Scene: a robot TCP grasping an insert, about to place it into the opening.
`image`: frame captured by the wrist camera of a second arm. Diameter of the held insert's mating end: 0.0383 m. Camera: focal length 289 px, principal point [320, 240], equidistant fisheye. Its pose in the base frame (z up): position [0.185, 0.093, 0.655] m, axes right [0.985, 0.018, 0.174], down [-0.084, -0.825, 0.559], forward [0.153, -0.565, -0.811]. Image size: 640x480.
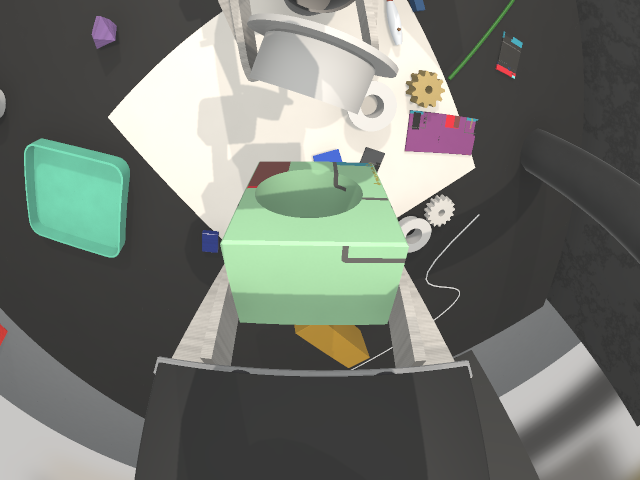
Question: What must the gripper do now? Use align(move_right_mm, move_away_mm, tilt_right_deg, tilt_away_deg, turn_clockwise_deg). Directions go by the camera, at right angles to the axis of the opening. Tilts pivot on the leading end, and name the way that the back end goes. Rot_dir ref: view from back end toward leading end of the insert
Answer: align(1.9, -4.0, -20, -7, 0)
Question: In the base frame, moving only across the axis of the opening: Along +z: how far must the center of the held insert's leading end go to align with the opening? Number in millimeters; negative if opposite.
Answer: 4.2
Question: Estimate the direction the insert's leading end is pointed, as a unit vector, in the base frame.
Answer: [-0.35, -0.94, 0.04]
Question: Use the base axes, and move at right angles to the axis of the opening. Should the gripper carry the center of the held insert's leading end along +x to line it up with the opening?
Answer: yes
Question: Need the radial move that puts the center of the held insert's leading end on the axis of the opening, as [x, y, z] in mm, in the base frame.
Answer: [1.3, -0.1, 4.2]
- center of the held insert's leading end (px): [303, 94]
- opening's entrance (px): [308, 189]
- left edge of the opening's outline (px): [255, 190]
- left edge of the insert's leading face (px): [250, 77]
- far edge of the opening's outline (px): [308, 169]
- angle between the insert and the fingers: 29°
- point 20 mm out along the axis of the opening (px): [309, 137]
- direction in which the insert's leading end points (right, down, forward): [-0.35, 0.82, 0.44]
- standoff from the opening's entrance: 34.4 mm
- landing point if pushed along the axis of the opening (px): [303, 185]
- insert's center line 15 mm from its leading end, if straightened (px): [304, 50]
